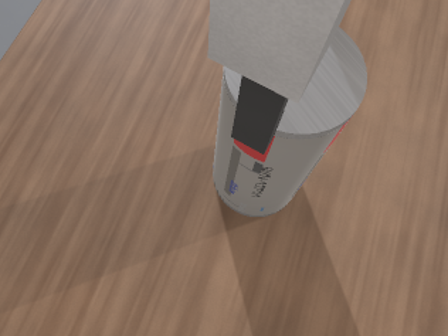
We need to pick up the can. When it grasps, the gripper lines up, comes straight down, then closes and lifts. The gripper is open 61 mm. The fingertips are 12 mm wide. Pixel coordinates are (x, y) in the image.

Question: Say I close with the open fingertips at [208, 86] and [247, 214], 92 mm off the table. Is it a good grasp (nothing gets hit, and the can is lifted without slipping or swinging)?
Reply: No
